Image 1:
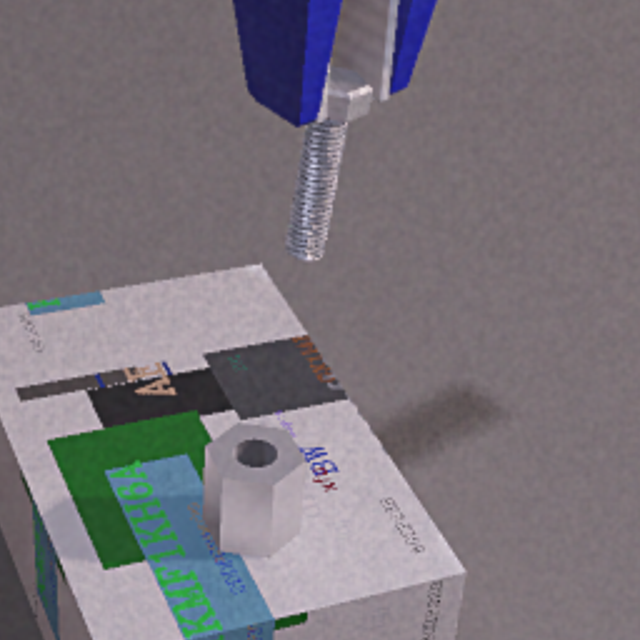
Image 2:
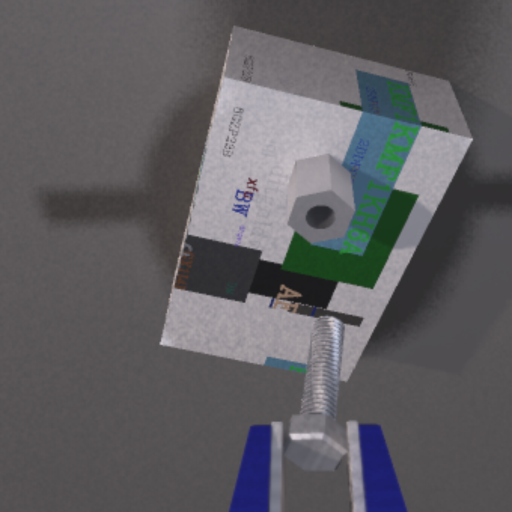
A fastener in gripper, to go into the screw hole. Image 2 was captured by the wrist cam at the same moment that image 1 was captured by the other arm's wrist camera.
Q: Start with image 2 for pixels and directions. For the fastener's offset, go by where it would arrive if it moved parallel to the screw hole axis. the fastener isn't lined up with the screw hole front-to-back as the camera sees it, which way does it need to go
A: back, away from the camera

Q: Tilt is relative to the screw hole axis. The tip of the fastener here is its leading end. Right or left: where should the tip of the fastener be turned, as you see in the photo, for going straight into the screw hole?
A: left
